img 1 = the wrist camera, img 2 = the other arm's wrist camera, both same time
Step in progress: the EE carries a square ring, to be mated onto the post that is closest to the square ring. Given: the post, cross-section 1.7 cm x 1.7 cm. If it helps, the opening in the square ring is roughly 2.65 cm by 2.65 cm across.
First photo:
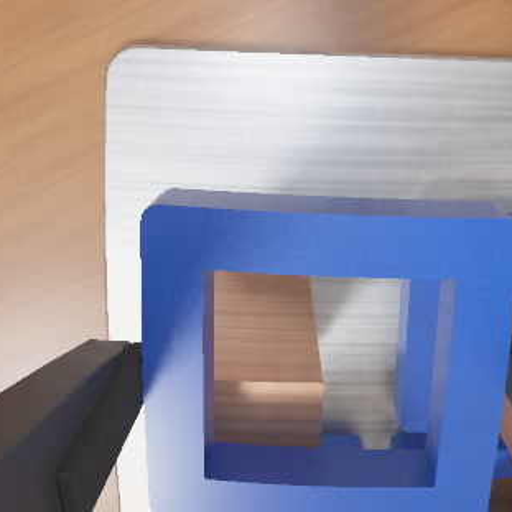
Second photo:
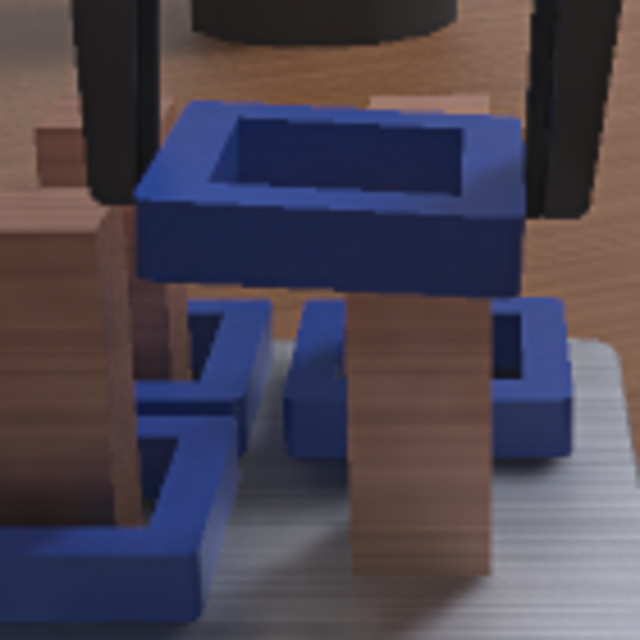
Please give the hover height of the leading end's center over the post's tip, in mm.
1 mm
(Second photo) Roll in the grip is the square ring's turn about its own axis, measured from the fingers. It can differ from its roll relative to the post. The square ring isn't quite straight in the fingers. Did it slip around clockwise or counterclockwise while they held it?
It slipped around clockwise, 4 degrees.
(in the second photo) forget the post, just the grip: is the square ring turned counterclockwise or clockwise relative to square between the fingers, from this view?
clockwise
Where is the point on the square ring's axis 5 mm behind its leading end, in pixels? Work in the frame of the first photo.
(324, 373)
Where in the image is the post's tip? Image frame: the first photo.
(253, 439)
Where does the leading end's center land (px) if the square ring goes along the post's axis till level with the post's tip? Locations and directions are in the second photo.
(340, 241)
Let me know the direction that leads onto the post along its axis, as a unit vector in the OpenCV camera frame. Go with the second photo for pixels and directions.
[0.01, 0.95, 0.31]
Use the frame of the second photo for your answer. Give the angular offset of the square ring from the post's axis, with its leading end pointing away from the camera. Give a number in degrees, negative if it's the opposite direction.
0
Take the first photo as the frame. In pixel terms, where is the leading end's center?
(324, 355)
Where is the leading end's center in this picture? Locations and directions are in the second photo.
(340, 230)
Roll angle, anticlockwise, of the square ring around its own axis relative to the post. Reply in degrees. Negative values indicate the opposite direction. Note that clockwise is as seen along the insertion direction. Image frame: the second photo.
0
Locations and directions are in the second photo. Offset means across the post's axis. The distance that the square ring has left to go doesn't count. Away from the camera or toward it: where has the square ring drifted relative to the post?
Toward it
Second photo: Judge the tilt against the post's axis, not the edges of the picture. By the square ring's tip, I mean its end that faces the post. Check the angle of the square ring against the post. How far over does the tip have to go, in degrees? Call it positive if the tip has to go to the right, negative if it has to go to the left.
+3°
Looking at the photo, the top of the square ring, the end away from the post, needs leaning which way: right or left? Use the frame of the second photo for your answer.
left
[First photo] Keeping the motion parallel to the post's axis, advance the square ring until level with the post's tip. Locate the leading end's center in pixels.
(323, 351)
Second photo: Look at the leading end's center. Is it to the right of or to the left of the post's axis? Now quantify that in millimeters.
left, 9 mm
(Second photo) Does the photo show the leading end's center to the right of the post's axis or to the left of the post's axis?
left
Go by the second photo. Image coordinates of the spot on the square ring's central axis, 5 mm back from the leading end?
(341, 188)
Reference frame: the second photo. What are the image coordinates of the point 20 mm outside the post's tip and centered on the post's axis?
(416, 41)
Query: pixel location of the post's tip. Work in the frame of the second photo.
(418, 206)
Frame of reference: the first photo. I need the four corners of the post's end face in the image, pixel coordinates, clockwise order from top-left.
(185, 378), (323, 383), (318, 492), (188, 488)
